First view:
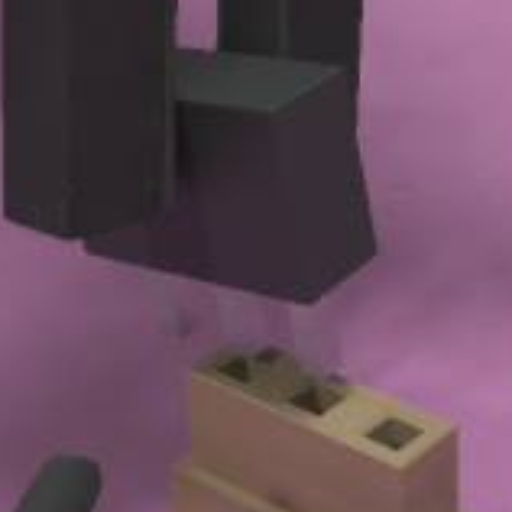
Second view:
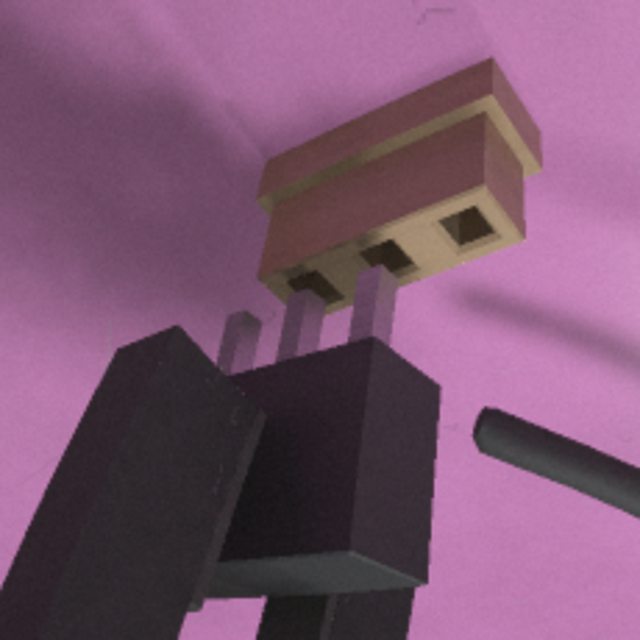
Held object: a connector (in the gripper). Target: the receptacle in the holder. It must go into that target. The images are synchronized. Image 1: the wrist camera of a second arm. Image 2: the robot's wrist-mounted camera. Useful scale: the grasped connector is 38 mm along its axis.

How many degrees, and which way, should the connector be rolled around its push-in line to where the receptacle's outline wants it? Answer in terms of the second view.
2° clockwise.
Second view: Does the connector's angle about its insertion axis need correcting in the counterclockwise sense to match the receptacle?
No.
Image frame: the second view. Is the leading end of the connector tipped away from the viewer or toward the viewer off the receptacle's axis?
Toward
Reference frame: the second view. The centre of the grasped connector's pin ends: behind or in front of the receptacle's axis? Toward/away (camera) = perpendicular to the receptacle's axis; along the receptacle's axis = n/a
Behind
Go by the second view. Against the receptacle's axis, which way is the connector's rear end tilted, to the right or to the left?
Left
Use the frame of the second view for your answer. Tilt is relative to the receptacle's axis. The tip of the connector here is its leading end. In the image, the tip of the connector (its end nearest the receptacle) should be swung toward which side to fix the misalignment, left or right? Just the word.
left
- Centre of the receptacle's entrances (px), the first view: (316, 395)
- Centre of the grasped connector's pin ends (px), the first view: (249, 348)
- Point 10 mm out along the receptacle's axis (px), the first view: (313, 323)
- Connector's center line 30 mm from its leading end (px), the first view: (199, 132)
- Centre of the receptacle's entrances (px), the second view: (385, 262)
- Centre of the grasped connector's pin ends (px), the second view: (307, 298)
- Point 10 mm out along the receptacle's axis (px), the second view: (379, 323)
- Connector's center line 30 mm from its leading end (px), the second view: (271, 516)
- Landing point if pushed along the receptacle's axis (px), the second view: (309, 287)
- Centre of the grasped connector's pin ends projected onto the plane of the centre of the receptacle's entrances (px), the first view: (250, 361)
